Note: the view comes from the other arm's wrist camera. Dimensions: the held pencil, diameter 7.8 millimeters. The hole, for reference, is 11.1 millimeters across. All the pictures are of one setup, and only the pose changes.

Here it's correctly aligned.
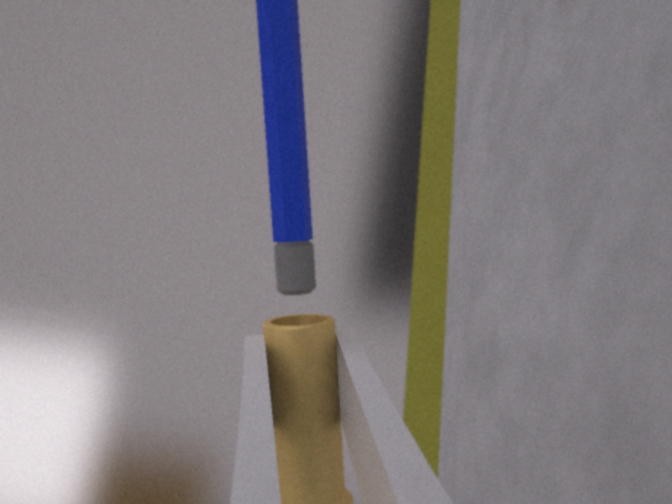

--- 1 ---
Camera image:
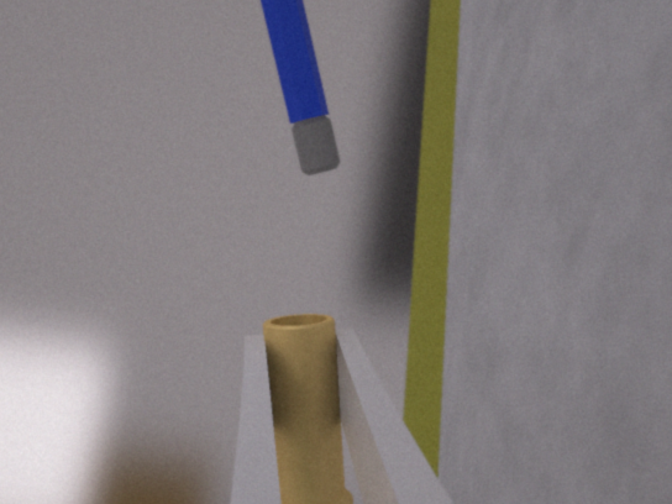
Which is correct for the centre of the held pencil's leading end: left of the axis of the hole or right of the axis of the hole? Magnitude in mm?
right, 6 mm
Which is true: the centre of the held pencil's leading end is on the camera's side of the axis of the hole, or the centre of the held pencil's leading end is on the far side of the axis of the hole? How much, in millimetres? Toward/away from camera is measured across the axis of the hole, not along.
far side, 3 mm
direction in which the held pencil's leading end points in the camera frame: [0.24, 0.95, 0.18]

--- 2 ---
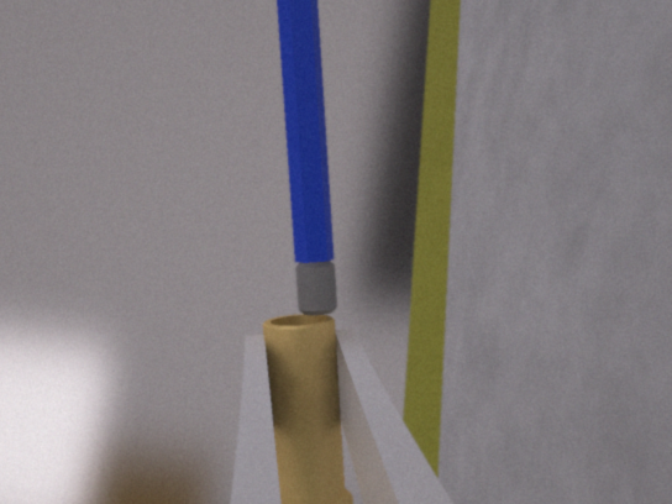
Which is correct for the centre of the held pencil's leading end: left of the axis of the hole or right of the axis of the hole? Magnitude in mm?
right, 4 mm
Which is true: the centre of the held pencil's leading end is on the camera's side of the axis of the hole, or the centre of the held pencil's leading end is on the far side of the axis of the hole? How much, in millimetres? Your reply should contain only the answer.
far side, 1 mm
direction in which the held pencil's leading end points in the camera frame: [0.07, 0.99, 0.11]

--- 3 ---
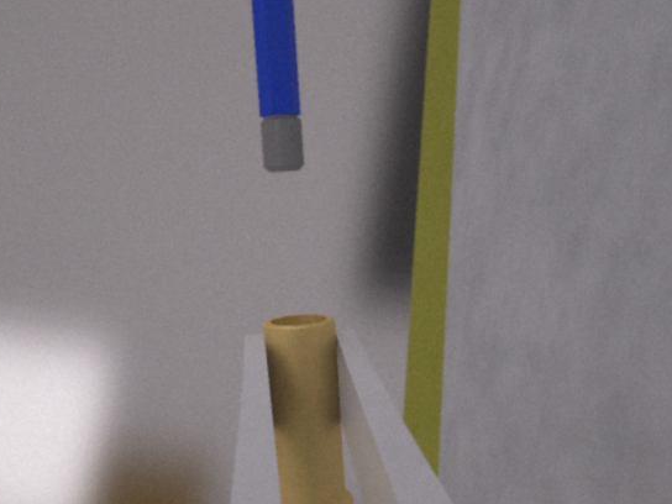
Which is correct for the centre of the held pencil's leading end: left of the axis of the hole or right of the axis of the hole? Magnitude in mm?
left, 1 mm
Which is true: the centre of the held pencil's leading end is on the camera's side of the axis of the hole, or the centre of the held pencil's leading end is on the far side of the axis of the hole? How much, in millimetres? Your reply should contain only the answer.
0 mm
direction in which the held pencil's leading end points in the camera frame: [0.07, 0.99, 0.13]

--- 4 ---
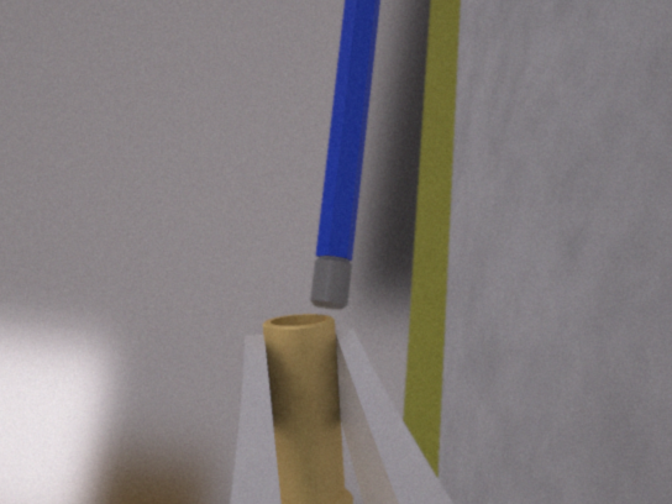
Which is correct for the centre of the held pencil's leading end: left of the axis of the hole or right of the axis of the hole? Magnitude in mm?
right, 6 mm
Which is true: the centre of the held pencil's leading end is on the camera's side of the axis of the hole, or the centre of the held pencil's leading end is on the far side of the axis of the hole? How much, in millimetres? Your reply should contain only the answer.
far side, 6 mm
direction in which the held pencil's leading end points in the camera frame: [-0.12, 0.99, -0.10]
